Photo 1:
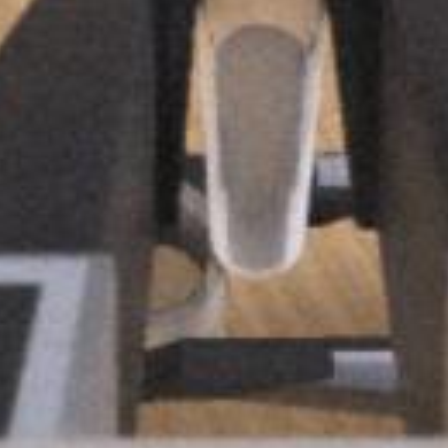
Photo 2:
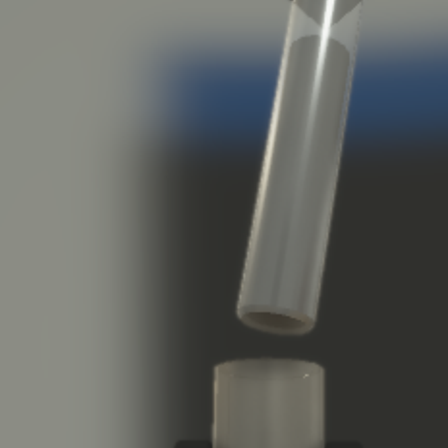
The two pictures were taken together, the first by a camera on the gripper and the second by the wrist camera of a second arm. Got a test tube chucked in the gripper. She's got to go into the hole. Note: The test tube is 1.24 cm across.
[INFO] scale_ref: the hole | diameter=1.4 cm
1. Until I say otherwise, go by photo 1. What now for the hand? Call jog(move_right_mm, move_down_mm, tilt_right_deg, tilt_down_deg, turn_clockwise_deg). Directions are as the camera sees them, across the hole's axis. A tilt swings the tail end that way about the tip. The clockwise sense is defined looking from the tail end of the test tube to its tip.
jog(-13.2, 1.5, 2, 9, 0)
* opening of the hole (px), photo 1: (156, 250)
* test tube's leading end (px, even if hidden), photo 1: (257, 232)
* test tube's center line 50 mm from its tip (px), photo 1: (260, 64)
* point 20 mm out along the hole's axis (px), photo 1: (153, 221)
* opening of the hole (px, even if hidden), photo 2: (269, 369)
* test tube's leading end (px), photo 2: (274, 323)
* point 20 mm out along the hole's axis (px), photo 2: (269, 258)
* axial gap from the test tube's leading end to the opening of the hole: 4.6 mm
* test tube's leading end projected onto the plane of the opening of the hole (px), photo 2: (274, 352)
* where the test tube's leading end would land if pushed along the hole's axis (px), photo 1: (256, 239)
